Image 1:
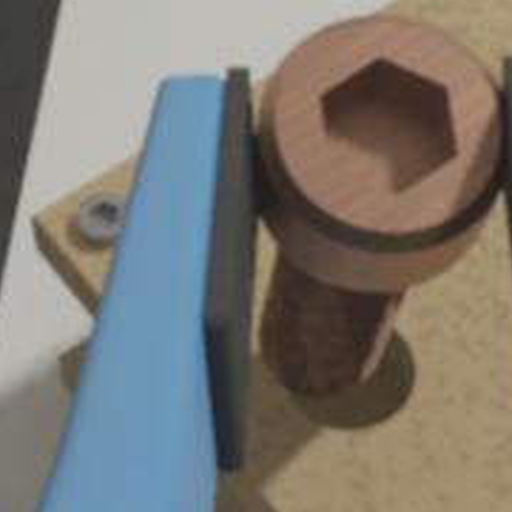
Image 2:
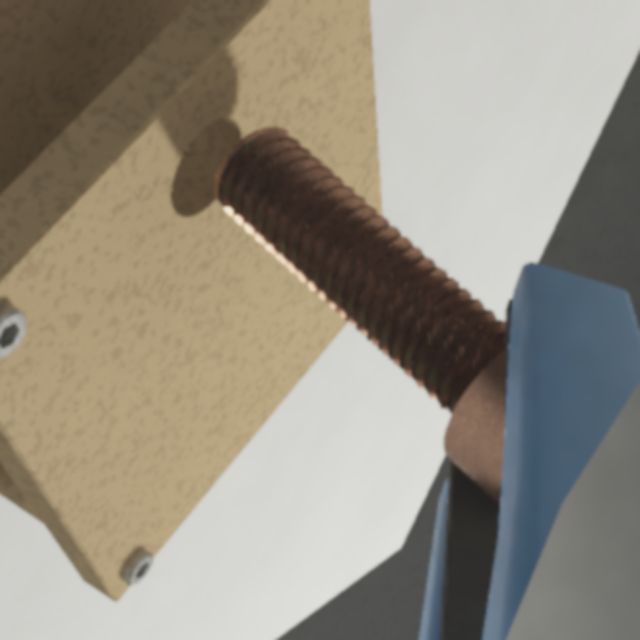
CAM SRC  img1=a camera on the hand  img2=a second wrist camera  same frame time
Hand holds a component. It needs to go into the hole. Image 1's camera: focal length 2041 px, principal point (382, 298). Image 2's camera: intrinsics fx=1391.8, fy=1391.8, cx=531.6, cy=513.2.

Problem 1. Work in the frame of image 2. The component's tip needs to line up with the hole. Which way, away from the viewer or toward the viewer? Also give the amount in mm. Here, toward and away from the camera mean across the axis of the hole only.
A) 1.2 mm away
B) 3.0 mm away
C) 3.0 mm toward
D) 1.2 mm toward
A
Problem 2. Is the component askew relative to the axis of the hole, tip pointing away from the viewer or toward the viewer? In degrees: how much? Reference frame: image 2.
away, 8.8°
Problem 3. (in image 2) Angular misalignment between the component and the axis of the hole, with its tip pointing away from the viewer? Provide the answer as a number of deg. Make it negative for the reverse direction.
8.8
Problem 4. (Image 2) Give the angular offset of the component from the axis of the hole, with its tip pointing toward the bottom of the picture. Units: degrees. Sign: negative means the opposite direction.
-9.4
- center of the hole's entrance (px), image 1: (349, 370)
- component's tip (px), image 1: (318, 341)
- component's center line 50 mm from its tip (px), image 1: (384, 137)
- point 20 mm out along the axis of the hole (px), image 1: (355, 264)
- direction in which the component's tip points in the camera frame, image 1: [-0.13, 0.31, 0.94]
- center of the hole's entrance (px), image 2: (207, 168)
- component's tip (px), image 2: (252, 167)
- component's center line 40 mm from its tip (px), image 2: (488, 378)
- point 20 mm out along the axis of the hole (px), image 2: (343, 250)
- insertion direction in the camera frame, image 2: [-0.84, -0.52, 0.16]
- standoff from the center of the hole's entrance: 5.6 mm
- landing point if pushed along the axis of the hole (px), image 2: (214, 144)
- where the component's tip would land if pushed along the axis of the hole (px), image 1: (317, 369)
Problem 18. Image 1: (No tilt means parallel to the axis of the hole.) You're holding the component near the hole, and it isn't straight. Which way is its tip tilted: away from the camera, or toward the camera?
away
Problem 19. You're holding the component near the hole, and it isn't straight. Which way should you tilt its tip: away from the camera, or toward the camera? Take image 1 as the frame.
toward
